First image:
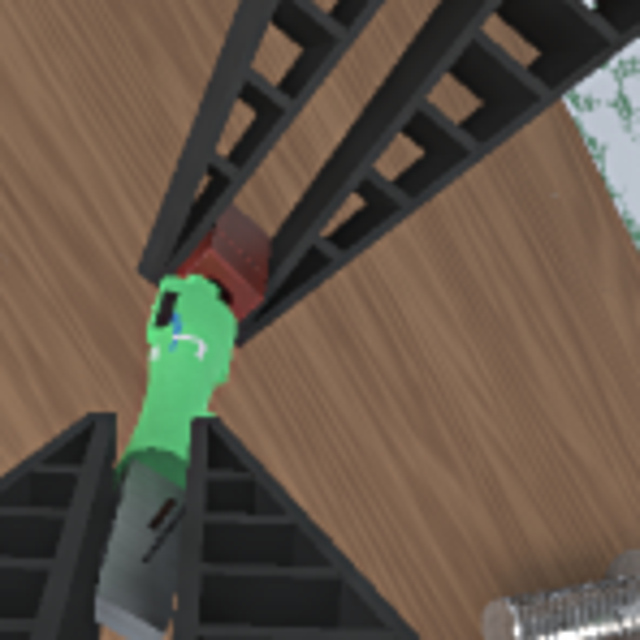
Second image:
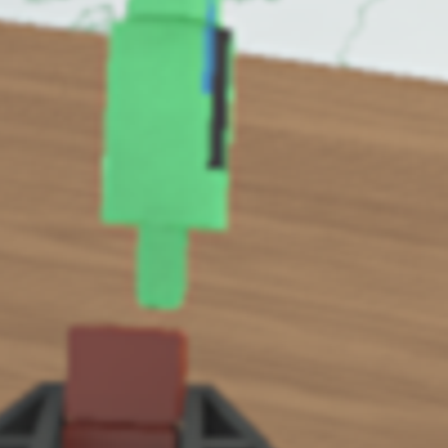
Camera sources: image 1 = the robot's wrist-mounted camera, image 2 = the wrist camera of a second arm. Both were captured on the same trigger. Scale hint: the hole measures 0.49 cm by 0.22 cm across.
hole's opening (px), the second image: [130, 327]

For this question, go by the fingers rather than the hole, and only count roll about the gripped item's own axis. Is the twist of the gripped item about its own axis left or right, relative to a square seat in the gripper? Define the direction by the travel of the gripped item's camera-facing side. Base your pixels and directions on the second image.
left
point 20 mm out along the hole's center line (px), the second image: [141, 95]
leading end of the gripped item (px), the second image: [159, 308]
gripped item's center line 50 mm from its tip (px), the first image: [163, 455]
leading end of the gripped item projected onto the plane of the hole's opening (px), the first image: [205, 278]

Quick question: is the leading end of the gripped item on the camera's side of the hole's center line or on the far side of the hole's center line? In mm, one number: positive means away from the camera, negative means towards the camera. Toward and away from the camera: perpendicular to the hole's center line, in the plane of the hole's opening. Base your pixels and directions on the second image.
-0.5

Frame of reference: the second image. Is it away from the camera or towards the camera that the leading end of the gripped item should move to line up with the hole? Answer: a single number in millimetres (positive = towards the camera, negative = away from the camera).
-0.5
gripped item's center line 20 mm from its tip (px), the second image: [170, 75]
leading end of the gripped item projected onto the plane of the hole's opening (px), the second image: [158, 328]

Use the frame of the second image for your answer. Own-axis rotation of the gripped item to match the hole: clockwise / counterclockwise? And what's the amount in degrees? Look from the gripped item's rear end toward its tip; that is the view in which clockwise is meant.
Hard to tell from this view: somewhere between 19 deg clockwise and 13 deg counterclockwise. A closer look or another angle would help.

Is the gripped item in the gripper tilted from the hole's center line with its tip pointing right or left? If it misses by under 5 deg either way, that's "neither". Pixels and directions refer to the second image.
neither
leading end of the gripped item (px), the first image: [204, 283]
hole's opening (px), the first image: [218, 292]
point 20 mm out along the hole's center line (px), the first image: [205, 351]

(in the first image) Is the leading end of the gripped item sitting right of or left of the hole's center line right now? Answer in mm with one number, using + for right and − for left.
-2.0

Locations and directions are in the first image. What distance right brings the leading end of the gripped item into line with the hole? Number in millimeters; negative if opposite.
2.0

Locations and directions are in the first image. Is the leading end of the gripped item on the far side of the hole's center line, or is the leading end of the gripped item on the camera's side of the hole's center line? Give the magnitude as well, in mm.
camera's side, 1.4 mm

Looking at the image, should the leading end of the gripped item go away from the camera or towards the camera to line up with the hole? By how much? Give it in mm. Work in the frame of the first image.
away, 1.4 mm
